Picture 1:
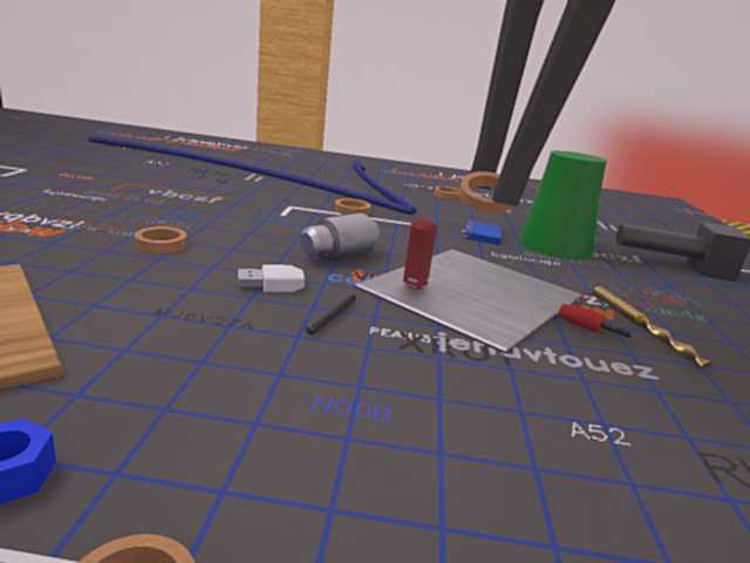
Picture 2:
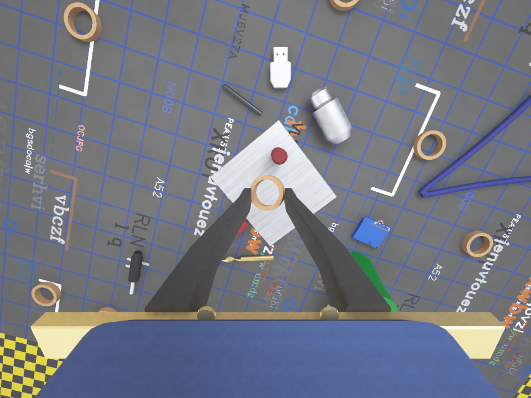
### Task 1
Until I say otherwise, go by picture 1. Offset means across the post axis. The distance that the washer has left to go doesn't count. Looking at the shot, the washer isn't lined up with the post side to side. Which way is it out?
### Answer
Right

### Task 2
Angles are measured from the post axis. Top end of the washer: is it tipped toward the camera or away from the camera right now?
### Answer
toward

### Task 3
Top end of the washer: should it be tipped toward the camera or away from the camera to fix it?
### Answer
away

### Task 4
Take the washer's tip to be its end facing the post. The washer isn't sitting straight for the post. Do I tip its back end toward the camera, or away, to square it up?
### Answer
Away
